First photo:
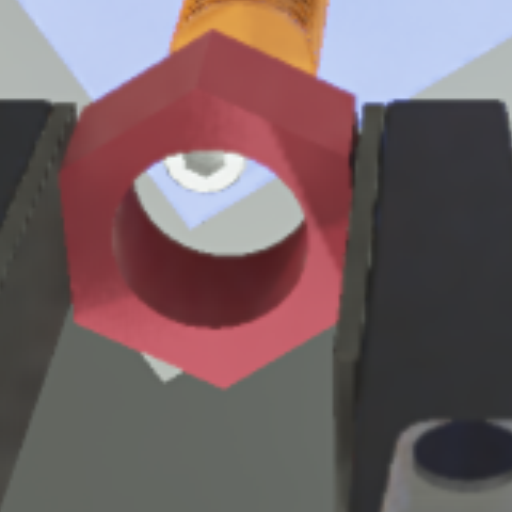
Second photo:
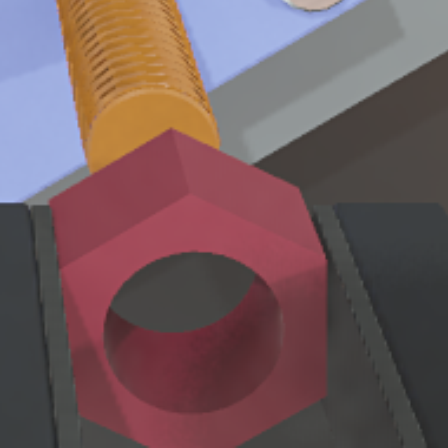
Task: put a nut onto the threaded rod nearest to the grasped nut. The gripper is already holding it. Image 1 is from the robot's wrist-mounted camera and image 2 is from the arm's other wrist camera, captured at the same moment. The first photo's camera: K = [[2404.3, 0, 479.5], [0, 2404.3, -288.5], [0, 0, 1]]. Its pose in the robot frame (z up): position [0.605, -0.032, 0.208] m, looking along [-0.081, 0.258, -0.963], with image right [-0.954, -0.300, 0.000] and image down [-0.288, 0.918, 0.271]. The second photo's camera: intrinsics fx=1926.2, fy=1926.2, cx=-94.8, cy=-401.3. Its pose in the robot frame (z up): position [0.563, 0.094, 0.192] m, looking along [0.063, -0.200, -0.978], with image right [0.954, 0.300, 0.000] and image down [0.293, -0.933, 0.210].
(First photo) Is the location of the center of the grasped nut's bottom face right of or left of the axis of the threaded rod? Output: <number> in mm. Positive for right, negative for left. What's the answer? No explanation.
0
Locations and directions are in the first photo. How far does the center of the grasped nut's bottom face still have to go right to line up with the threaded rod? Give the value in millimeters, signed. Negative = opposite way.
0
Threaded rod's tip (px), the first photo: (241, 70)
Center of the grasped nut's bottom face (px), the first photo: (226, 171)
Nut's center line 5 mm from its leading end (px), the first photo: (217, 211)
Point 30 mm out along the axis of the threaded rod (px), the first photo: (187, 307)
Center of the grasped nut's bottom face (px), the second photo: (174, 256)
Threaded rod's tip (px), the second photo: (153, 151)
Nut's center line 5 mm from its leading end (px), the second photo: (185, 300)
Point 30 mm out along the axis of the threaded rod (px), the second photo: (219, 411)
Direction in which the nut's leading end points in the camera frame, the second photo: [0.00, -0.21, 0.98]
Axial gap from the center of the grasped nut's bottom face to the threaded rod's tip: 14 mm
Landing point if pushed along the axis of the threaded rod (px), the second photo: (147, 150)
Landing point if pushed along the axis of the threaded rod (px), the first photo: (248, 71)
